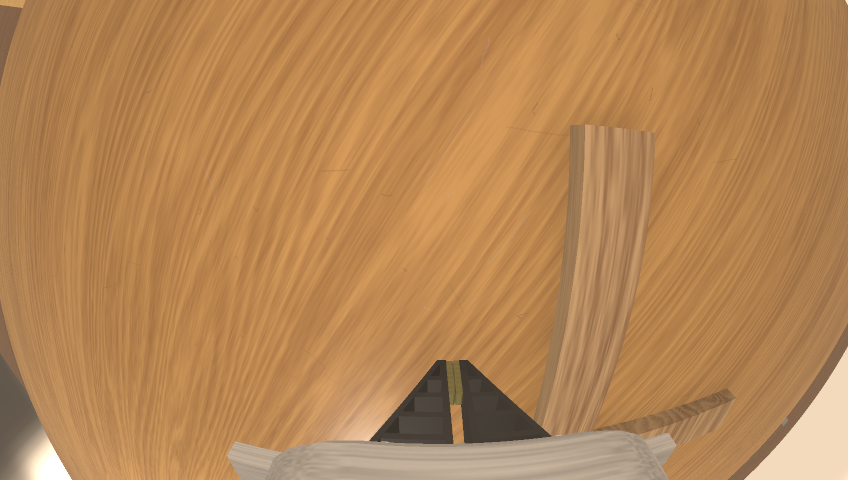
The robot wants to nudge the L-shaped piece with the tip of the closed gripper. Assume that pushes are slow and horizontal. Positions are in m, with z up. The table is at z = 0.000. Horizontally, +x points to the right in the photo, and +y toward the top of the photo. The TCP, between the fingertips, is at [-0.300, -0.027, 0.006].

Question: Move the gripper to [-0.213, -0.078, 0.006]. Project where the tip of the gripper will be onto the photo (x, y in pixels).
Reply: [619, 429]

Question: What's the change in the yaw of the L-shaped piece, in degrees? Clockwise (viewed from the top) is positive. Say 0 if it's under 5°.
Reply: -12
